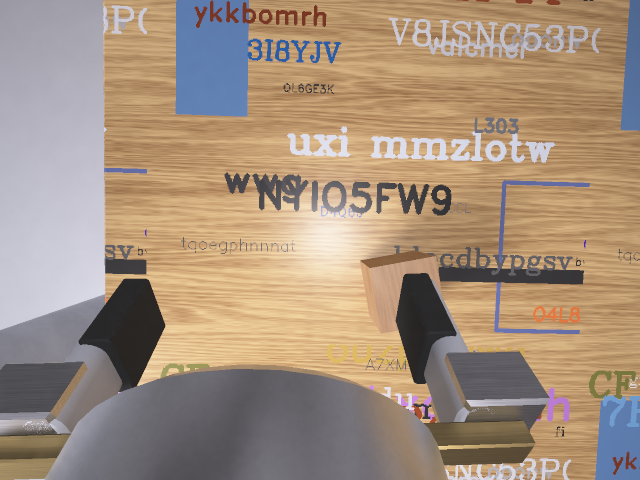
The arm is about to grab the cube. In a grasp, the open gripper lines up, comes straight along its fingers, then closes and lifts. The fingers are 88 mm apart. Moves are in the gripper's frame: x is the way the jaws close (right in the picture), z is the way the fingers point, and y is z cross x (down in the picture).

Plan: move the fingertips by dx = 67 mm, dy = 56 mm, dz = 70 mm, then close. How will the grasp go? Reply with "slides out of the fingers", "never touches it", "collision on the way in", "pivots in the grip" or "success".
success

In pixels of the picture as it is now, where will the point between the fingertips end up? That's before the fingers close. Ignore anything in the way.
(397, 286)

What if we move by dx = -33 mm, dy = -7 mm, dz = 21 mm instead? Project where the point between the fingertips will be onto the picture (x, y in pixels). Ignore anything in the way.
(200, 252)

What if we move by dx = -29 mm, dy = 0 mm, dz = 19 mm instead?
(211, 270)
